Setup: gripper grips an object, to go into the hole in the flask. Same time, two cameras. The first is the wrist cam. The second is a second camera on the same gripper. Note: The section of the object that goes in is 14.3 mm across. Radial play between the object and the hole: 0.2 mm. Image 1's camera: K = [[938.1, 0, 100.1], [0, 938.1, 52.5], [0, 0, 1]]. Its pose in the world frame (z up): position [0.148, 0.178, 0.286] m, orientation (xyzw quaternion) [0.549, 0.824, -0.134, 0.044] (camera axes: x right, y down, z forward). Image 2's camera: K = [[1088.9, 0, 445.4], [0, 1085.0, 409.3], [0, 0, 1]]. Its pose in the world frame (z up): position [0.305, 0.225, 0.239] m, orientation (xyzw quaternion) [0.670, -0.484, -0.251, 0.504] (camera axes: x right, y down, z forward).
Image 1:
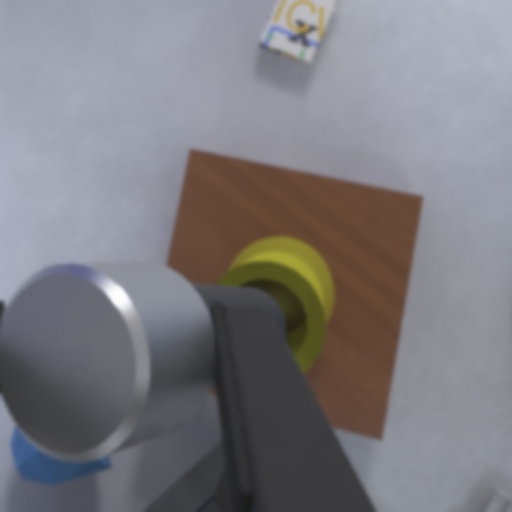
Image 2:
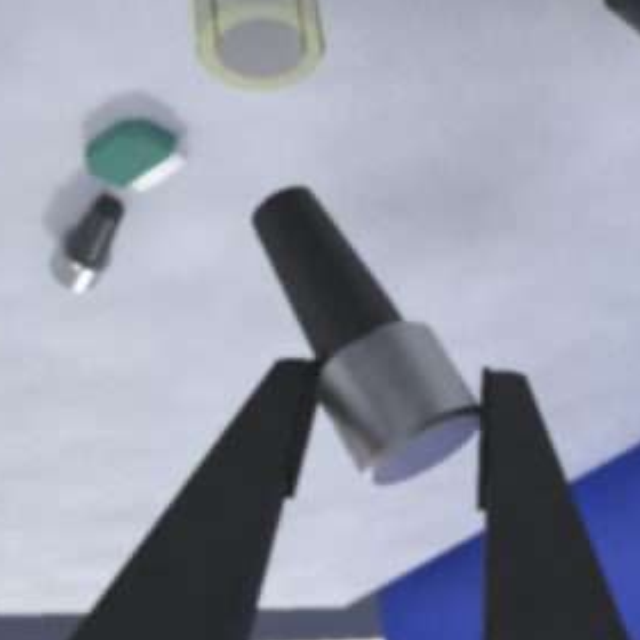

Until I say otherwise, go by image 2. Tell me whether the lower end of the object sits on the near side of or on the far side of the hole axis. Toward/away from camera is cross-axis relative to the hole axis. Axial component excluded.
Far side
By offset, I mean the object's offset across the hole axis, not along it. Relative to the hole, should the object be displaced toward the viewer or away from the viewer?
Toward the viewer
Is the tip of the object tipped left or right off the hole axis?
Left
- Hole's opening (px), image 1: (264, 321)
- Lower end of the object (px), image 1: (250, 326)
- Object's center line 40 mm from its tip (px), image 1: (96, 355)
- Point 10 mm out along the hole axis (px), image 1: (261, 328)
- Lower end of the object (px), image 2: (282, 209)
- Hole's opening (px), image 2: (261, 49)
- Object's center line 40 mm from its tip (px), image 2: (405, 415)
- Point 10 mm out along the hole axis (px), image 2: (266, 98)
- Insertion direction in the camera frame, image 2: [-0.15, -0.92, 0.37]
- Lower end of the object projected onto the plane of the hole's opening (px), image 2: (265, 58)
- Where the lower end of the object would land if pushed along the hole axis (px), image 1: (261, 308)
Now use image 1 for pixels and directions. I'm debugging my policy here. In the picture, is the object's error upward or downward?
Upward
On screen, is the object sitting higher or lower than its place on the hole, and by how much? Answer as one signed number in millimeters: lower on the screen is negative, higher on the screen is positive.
+2 mm
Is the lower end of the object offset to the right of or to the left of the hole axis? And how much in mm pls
0 mm
